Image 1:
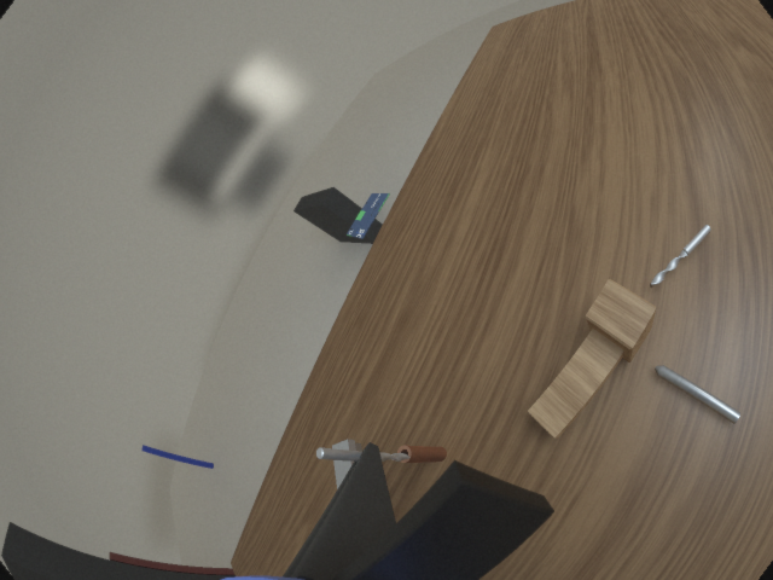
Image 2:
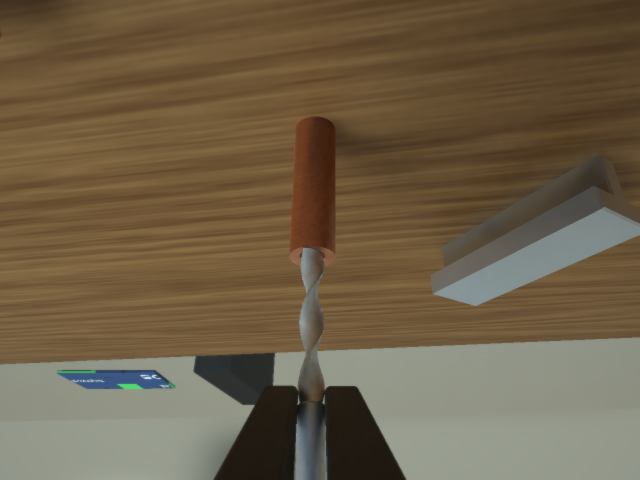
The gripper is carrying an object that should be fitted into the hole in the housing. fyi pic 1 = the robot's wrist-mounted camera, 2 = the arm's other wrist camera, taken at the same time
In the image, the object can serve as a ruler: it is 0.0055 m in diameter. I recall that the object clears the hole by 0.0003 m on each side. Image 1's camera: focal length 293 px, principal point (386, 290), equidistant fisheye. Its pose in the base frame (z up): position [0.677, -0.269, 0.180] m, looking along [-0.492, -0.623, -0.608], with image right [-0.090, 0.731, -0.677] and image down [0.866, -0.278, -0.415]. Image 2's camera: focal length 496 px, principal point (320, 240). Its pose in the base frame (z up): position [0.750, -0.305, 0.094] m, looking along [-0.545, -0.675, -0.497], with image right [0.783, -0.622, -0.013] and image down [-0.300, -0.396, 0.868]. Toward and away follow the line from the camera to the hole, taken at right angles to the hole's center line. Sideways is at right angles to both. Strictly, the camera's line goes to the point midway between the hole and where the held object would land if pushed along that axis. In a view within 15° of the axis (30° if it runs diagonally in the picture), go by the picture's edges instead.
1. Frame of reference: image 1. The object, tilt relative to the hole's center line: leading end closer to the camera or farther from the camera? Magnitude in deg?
Closer, 0.4°
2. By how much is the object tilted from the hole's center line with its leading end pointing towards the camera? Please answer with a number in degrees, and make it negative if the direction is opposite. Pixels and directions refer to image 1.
0.4
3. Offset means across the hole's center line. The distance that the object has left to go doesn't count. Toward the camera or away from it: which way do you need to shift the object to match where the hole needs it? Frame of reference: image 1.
Away
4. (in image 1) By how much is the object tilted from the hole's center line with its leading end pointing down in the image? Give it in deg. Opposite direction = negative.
-0.5
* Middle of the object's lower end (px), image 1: (406, 457)
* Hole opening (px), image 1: (403, 454)
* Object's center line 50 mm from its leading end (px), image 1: (338, 454)
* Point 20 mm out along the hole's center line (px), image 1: (380, 453)
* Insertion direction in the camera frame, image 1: [0.68, 0.42, 0.61]
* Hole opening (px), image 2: (312, 257)
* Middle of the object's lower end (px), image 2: (312, 252)
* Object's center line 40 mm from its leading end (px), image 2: (310, 437)
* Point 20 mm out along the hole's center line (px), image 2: (310, 339)
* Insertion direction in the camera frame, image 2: [0.01, -0.87, 0.50]
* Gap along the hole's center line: 0 mm
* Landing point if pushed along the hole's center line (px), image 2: (312, 251)
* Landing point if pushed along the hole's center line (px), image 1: (406, 457)
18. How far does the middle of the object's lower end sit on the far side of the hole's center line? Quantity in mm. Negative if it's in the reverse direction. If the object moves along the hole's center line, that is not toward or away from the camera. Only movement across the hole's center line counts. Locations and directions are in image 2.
-3
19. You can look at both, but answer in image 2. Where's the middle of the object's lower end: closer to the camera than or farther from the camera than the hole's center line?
Closer
